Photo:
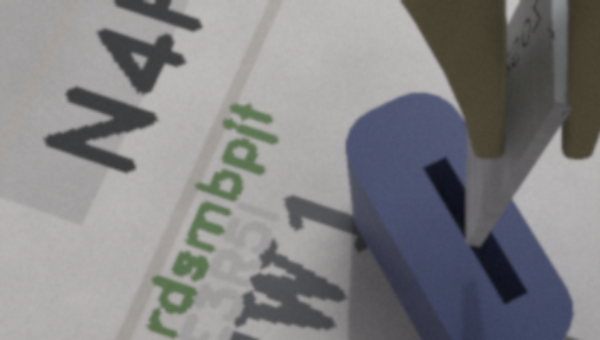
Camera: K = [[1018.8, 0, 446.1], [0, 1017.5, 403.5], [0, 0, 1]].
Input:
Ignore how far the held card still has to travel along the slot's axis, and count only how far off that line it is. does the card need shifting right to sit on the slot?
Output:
yes

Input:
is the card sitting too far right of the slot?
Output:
no

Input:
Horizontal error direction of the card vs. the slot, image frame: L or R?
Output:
L

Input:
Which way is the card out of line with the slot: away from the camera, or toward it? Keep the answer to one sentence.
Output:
It is out of line away from the camera.

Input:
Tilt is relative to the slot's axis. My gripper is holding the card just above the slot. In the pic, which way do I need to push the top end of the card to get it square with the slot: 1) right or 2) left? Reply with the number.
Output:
2

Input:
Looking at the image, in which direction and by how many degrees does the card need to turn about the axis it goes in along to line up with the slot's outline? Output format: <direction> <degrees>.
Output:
counterclockwise 31

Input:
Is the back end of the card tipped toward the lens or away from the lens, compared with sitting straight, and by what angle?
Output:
Away from the lens, 10°
